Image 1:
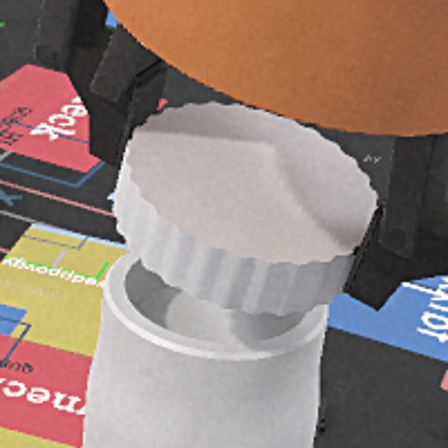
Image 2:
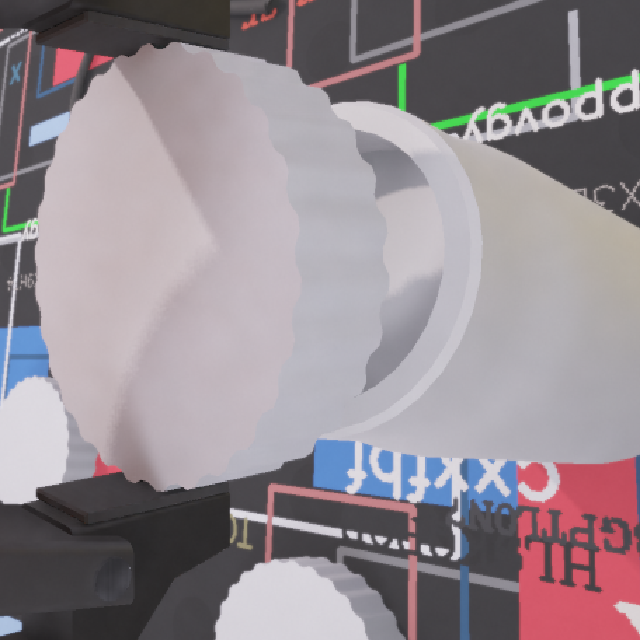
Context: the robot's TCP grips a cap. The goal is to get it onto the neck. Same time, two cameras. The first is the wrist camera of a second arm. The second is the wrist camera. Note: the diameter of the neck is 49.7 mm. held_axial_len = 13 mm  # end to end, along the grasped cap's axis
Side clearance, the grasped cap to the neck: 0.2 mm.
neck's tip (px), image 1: (216, 290)
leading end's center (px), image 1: (237, 227)
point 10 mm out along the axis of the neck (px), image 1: (222, 251)
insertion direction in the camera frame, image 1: [-0.10, 0.87, 0.48]
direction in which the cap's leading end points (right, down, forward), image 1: [-0.22, 0.77, 0.60]
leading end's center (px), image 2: (220, 265)
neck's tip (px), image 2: (314, 264)
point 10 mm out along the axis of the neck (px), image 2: (269, 251)
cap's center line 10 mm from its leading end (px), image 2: (159, 265)
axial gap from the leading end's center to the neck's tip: 17.7 mm
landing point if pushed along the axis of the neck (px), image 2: (304, 286)
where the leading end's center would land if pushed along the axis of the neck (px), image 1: (227, 297)
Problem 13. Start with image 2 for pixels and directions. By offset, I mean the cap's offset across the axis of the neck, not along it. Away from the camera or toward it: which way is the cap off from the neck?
away
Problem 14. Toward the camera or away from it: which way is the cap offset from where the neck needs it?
Away
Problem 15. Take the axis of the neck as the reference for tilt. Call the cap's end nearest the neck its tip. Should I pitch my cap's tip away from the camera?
Yes.
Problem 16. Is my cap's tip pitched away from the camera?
No.
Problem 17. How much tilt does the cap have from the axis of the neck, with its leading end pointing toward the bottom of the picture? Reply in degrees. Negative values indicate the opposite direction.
-11
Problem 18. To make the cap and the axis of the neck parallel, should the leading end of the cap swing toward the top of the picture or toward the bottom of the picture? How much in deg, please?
down, 11°
